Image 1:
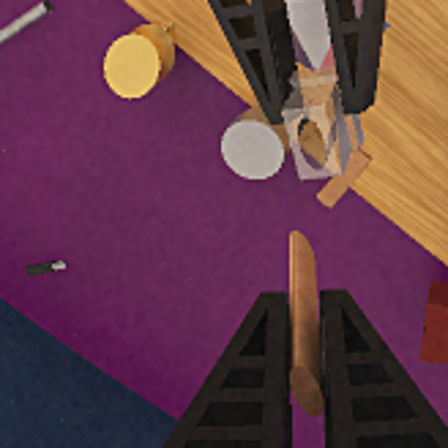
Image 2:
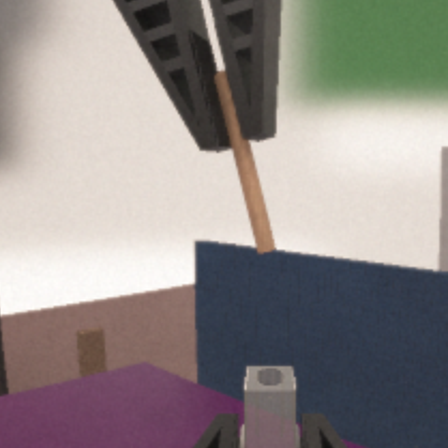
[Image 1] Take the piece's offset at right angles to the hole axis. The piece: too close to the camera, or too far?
Too far
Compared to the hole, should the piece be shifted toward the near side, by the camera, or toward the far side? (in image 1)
Toward the near side, 10.0 mm.
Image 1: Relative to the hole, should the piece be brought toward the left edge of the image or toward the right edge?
It should be brought toward the left edge.
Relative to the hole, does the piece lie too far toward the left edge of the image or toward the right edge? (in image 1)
It lies too far toward the right edge.
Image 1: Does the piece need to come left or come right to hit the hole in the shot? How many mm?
Left, 7.3 mm
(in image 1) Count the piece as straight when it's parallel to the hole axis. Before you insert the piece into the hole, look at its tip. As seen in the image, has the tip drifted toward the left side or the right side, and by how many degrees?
The left side, 12 degrees
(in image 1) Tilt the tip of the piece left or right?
Right
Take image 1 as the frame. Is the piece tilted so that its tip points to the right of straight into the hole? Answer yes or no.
no
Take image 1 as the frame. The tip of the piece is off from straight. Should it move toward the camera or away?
toward
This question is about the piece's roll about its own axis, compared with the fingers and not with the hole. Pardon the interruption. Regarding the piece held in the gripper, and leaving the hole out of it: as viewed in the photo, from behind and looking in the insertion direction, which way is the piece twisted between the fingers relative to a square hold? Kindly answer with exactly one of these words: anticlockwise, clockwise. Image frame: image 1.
anticlockwise
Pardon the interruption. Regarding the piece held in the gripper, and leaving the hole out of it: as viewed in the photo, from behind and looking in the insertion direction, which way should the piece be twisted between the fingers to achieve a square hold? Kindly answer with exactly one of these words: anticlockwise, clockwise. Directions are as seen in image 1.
clockwise
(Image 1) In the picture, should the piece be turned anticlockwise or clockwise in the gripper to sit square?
clockwise
